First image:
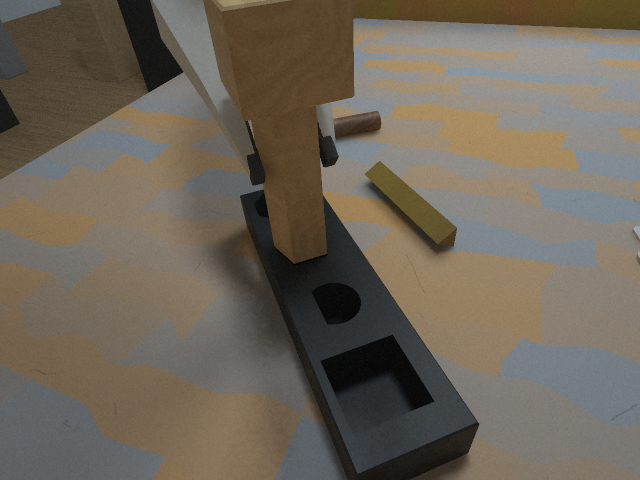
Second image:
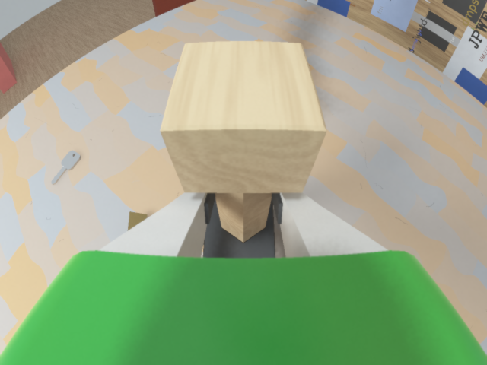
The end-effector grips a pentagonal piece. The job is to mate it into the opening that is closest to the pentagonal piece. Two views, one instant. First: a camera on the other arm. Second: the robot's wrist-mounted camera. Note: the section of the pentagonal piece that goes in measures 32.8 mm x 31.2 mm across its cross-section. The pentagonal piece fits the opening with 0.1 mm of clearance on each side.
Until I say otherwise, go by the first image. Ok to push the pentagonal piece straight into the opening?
Yes. It's lined up and straight, so push it straight in.
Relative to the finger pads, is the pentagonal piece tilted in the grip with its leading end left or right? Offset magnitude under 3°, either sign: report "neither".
neither
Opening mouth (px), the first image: (303, 246)
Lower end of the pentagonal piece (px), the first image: (303, 244)
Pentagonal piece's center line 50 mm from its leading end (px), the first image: (294, 171)
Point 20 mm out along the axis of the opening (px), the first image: (300, 219)
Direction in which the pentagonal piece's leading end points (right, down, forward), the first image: [0.07, 0.74, 0.67]
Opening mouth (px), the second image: (243, 221)
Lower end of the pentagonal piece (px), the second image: (243, 220)
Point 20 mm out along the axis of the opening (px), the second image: (243, 211)
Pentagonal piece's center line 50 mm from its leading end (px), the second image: (243, 190)
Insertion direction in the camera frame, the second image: [0.00, 0.49, 0.87]
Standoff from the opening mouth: 1.7 mm
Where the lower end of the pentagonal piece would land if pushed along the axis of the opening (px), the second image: (243, 221)
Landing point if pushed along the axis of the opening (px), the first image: (303, 246)
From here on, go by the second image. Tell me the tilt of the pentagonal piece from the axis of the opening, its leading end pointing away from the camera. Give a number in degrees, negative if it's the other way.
0
